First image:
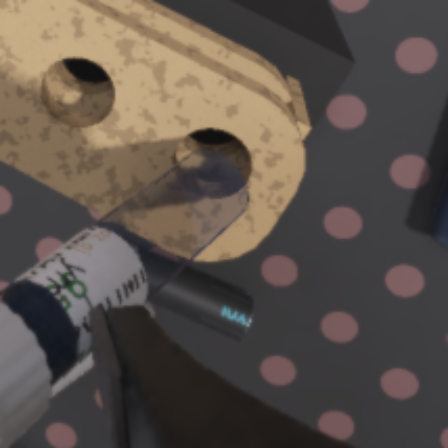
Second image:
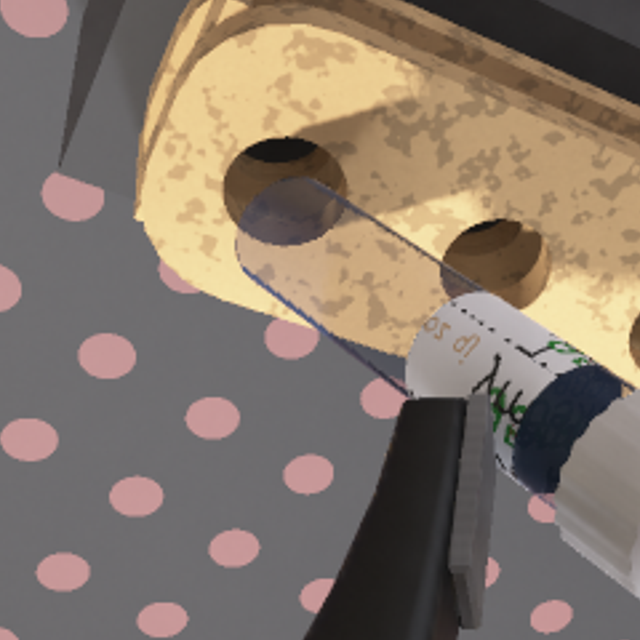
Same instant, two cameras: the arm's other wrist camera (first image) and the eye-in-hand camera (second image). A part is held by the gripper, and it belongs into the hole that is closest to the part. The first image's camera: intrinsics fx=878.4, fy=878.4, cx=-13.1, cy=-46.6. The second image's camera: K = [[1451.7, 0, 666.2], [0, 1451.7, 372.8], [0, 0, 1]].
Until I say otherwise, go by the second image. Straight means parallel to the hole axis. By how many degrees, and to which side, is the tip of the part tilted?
28° to the left
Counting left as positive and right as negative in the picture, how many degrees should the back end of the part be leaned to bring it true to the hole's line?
28°
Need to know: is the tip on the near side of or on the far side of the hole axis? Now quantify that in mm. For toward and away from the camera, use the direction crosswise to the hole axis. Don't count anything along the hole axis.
Far side, 0.5 mm
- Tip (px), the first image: (215, 183)
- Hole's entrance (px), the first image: (212, 163)
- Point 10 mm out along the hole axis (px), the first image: (212, 188)
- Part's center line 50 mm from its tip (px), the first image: (49, 318)
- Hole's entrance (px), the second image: (285, 192)
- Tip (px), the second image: (284, 230)
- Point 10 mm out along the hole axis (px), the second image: (290, 230)
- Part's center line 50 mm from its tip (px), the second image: (553, 418)
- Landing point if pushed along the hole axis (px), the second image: (280, 196)
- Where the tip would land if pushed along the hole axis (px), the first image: (215, 161)
